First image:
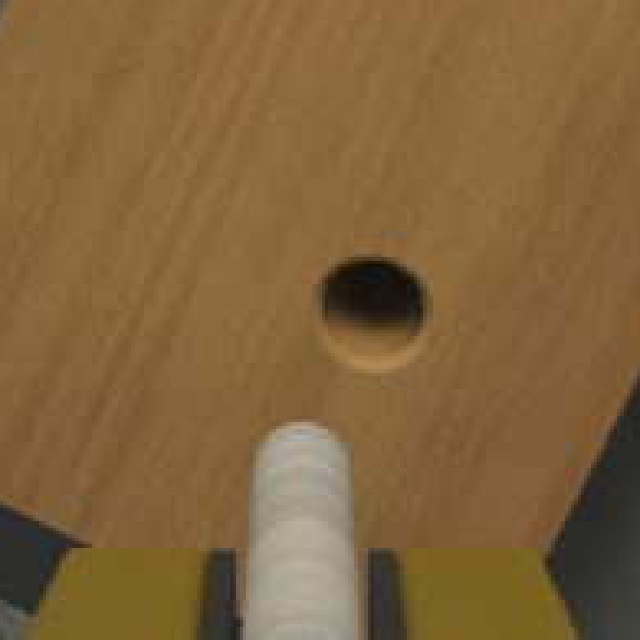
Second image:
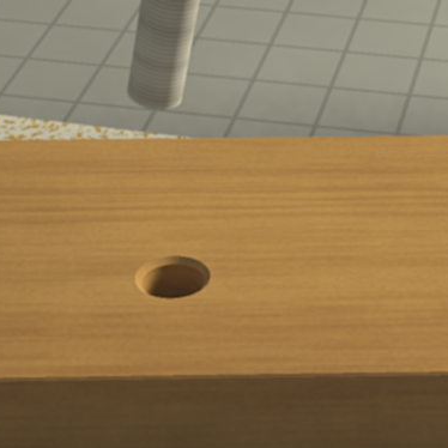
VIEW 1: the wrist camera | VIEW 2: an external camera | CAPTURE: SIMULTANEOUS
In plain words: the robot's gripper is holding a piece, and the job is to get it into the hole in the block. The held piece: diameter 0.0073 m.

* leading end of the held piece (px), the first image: (301, 472)
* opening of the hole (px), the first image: (372, 314)
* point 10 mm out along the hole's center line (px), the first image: (361, 366)
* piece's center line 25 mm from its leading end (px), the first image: (301, 607)
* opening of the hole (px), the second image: (172, 276)
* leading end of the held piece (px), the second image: (154, 94)
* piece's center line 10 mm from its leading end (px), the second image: (165, 28)
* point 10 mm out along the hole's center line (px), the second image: (168, 217)
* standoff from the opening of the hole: 27.6 mm
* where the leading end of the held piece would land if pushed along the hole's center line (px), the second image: (166, 266)
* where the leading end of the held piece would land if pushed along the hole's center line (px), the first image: (340, 311)
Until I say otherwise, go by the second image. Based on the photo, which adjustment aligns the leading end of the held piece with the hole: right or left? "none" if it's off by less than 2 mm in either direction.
none
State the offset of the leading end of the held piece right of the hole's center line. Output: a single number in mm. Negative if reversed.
-0.8
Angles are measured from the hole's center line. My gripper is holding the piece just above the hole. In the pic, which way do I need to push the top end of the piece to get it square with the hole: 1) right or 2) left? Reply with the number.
2
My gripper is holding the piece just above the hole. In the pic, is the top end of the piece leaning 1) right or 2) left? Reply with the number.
1
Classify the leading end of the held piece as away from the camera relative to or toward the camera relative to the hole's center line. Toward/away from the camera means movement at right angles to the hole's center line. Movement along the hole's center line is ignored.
away
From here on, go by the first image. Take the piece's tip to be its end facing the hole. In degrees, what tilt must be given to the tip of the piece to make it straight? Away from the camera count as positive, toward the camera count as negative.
-11°
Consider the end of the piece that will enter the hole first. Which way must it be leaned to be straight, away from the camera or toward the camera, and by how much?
Toward the camera, 11°
